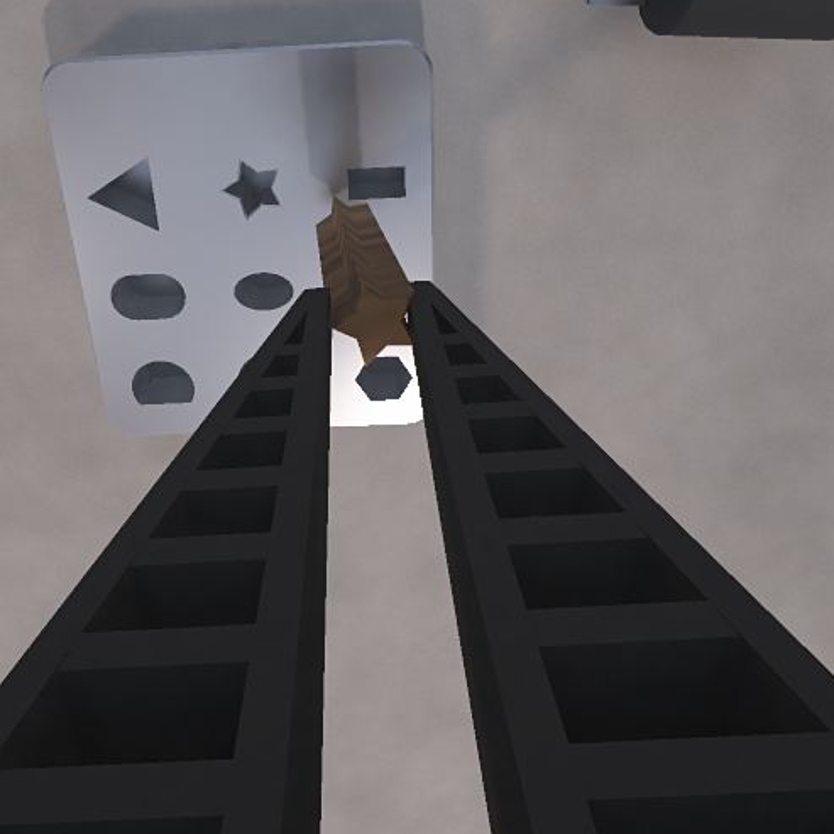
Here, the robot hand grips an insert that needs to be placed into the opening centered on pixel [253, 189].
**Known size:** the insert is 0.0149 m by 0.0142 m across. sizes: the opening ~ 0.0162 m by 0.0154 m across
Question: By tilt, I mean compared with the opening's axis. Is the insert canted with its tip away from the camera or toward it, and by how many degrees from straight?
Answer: Tip away from the camera, 8°

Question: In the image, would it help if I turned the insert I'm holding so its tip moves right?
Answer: Yes

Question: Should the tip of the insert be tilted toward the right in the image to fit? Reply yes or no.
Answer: yes

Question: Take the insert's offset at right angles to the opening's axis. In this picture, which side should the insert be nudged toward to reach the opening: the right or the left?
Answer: It should be nudged toward the left.
